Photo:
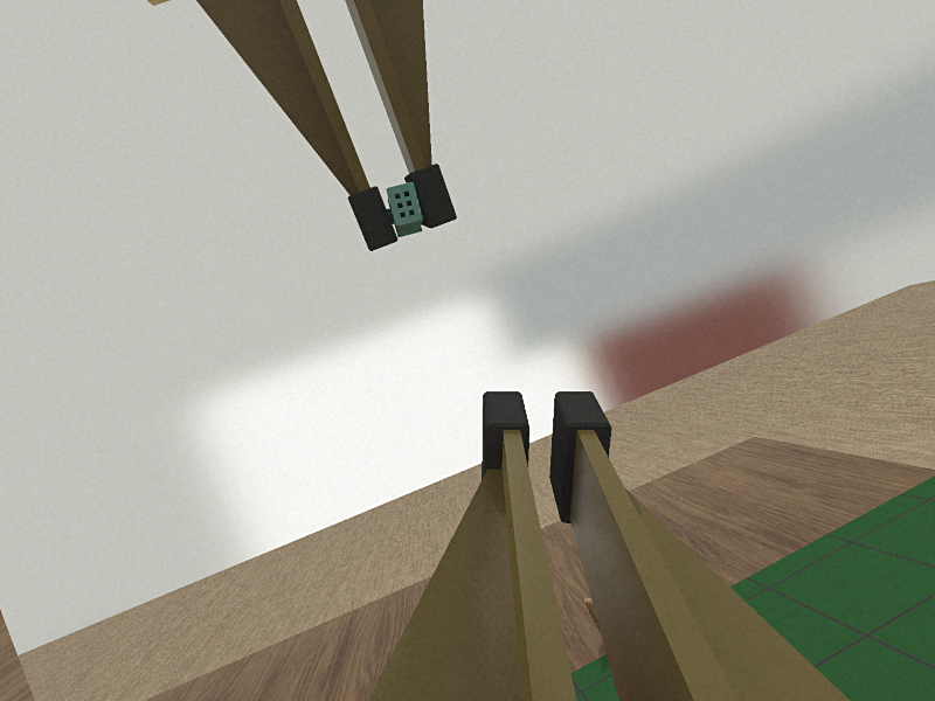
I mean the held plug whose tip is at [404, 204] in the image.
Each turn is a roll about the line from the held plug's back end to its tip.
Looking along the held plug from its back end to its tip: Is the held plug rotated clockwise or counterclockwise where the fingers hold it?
Counterclockwise
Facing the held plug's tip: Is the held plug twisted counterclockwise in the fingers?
No
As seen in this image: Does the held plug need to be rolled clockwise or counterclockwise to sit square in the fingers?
Counterclockwise
